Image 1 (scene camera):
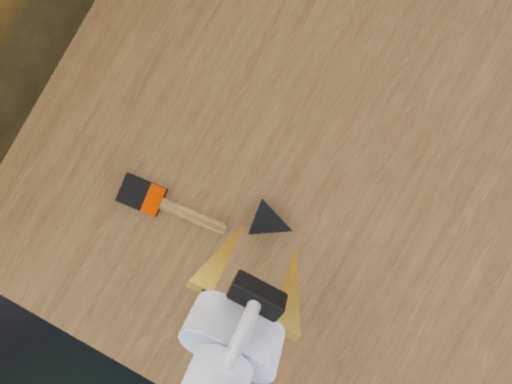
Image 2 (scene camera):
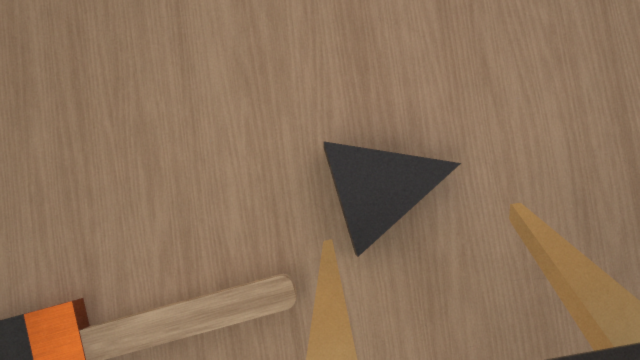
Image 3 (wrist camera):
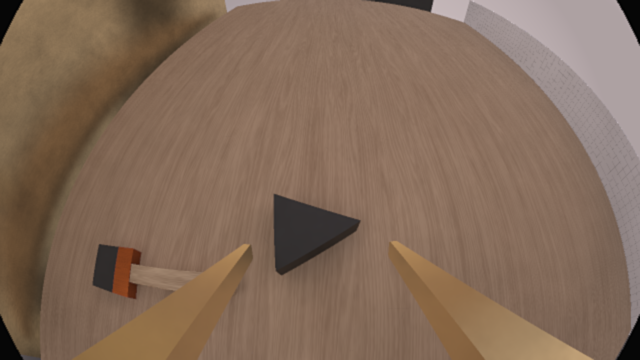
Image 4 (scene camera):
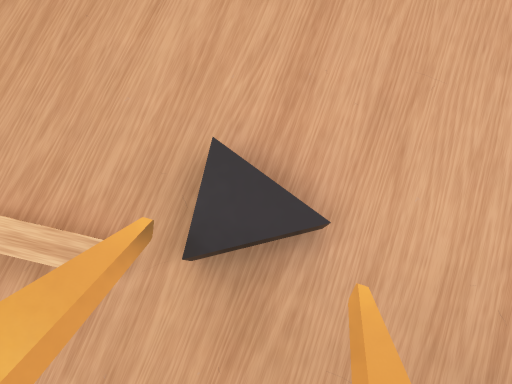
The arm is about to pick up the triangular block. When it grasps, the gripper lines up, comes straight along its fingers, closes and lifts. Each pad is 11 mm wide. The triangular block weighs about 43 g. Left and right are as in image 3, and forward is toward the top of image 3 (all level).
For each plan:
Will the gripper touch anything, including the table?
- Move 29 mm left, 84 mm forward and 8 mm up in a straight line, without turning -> No.
